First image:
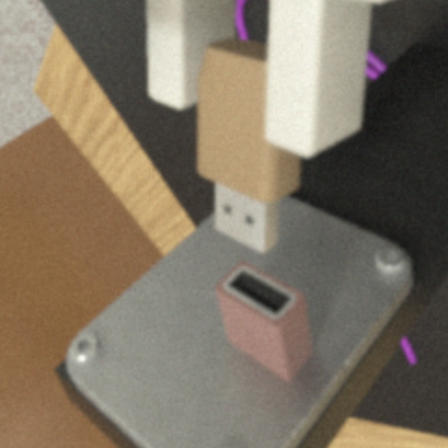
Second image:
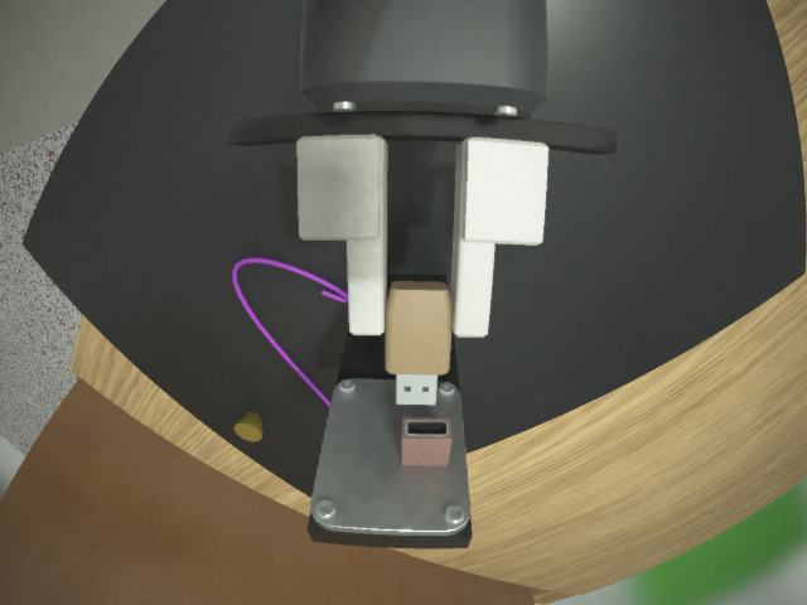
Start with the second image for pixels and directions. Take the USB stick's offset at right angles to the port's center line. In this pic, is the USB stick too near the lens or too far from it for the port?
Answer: Too far

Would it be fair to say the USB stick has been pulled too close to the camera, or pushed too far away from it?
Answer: pushed

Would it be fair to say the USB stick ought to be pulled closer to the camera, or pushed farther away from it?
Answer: pulled

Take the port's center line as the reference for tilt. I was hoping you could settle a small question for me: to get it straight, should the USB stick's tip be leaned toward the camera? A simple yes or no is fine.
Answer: No

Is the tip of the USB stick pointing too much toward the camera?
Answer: Yes

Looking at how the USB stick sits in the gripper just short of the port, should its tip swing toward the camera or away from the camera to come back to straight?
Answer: Its tip should swing 15.5° away from the camera.

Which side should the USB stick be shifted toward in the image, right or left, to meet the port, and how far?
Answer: Right, 4.1 mm

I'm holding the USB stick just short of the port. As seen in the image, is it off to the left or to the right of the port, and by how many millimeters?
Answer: To the left, 4.1 mm

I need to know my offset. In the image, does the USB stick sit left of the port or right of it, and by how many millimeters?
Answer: Left of it, 4.1 mm
